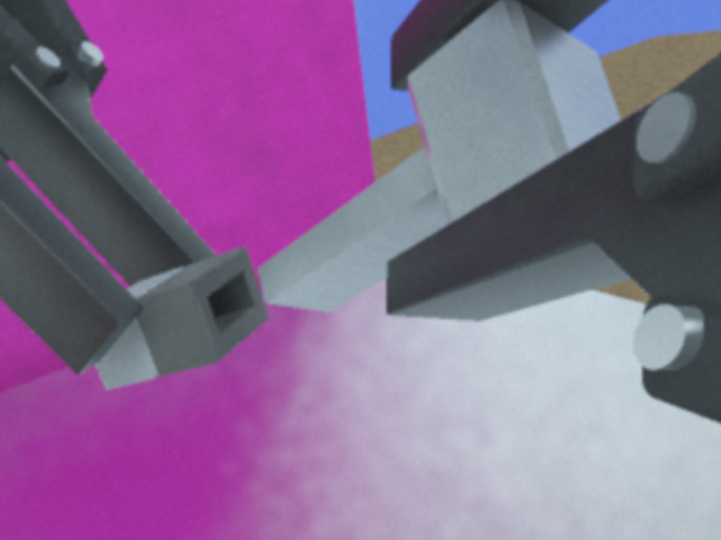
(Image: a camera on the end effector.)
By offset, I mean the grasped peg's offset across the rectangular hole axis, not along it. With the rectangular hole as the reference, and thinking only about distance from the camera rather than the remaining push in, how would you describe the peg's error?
Closer to the camera than the target
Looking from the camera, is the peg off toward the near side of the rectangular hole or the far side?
Near side
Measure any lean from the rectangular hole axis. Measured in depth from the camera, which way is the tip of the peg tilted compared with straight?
Away from the camera
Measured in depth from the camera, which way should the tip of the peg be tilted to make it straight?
Toward the camera
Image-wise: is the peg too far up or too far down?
Too far down
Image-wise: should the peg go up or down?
Up
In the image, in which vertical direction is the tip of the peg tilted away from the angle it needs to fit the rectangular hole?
Down
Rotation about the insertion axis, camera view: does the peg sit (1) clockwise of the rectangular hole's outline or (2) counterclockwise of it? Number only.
1
